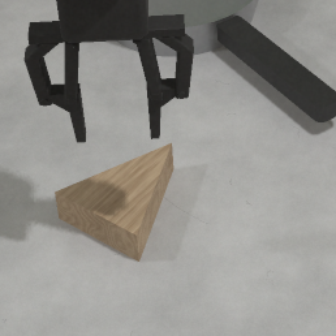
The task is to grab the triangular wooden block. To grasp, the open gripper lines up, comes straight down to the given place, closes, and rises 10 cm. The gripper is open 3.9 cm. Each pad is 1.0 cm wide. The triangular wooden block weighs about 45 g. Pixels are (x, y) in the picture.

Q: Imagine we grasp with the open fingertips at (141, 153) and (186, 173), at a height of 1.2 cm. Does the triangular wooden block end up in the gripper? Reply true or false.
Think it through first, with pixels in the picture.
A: Way in: clear.
The fingers overlap it by 1.3 cm from their tips.
Width at the pads: 1.1 cm
Once gripped, the pads press on it about 25° from head-on.
Weight: about 45 g
Center of mass: (123, 202), 4.7 cm horizontally from the middle of where it's gripped
The pads can hold that.
Answer: true
